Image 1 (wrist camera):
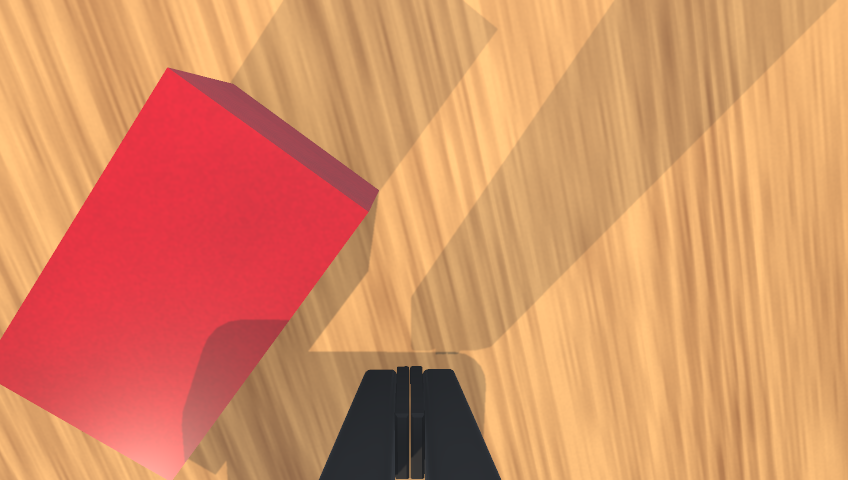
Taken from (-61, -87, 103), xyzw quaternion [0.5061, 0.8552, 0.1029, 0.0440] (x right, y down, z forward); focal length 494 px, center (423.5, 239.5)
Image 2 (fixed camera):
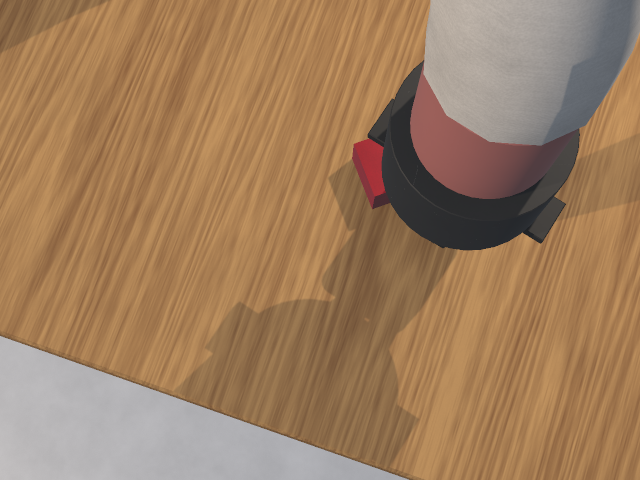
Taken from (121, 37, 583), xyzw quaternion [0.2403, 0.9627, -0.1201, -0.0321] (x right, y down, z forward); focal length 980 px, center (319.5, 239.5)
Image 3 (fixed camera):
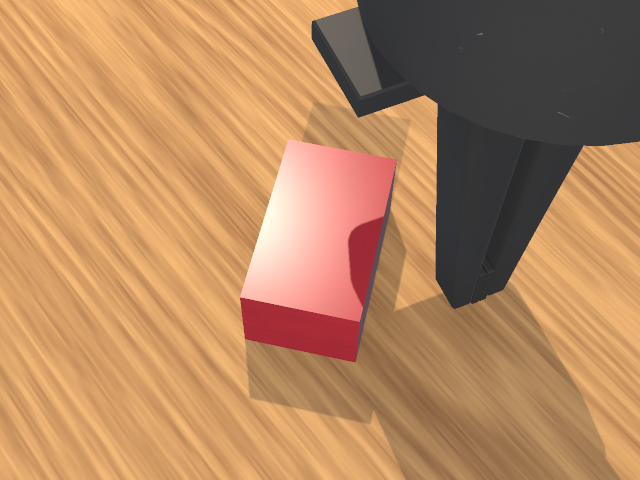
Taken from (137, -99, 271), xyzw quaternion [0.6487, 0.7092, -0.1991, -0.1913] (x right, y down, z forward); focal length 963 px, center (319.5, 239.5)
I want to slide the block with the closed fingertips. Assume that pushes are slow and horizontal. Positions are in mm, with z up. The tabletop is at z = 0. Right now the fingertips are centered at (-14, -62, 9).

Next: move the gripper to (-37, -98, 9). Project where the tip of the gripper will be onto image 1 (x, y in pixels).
(297, 216)

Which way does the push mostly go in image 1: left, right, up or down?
up

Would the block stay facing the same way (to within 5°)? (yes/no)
no
